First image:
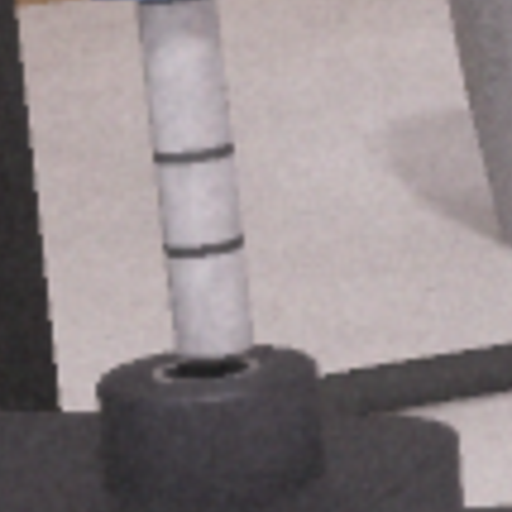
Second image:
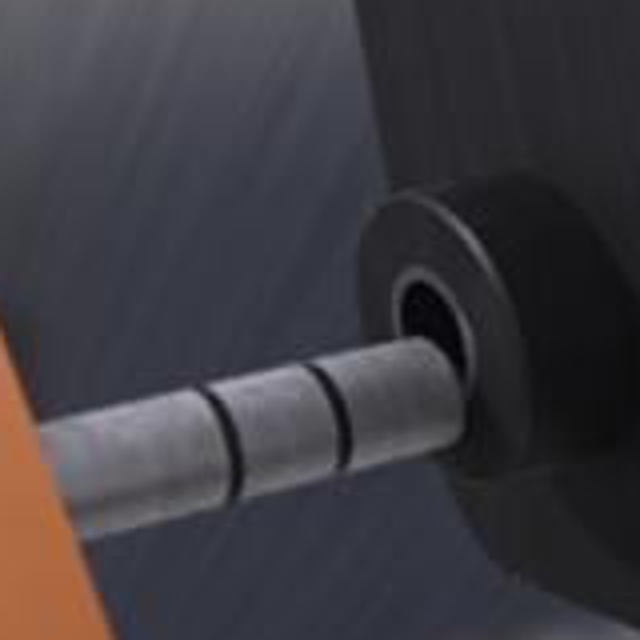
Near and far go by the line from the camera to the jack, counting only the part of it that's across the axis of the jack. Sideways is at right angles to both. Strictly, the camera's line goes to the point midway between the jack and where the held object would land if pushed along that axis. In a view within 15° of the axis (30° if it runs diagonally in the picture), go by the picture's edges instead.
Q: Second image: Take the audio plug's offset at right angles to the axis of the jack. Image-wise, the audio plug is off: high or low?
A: Low
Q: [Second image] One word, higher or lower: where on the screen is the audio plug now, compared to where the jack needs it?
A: lower
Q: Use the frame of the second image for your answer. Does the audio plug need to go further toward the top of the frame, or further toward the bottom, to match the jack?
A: Further toward the top
